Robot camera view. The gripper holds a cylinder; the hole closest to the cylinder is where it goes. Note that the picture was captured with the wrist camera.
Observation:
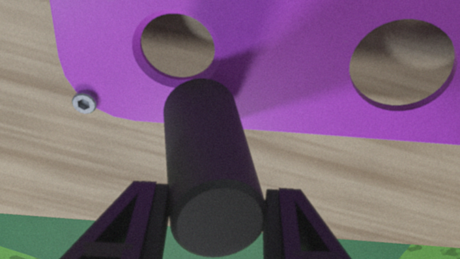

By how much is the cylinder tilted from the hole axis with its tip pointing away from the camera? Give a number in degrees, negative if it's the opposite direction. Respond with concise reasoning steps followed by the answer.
Tip at (199, 109)
30 mm back along its center line: (212, 181)
If it were straight, that would be at (177, 193)
The difference has a component of 18.4 px towards the camera
At about 3.82 px/mm, that's 18.4 / 3.82 = 4.8 mm
Its back end leans asin(4.8 / 30) = 9° that way, so its tip points away from the camera
Final answer: +9
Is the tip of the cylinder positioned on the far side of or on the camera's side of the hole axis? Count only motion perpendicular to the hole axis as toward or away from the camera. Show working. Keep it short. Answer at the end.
Tip at (199, 109), hole at (176, 50)
Gap along the axis ≈ 4.9 mm
Pushed straight in, it lands at (202, 97)
Its miss has a component of 37.4 px away from the camera
Scale that way ≈ 3.49 px/mm
Offset = 37.4 / 3.49 = 10.7 mm
Final answer: far side
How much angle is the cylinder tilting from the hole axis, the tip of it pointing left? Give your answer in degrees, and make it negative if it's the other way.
+11
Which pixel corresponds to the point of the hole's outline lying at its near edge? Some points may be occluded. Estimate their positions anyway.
(185, 18)
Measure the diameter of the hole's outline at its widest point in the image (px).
77
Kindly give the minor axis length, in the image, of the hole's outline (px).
65
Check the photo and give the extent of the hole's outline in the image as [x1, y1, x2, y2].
[138, 15, 213, 82]
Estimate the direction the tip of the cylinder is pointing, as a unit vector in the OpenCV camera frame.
[-0.19, -0.45, 0.87]
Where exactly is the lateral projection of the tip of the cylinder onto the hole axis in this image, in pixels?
(172, 60)
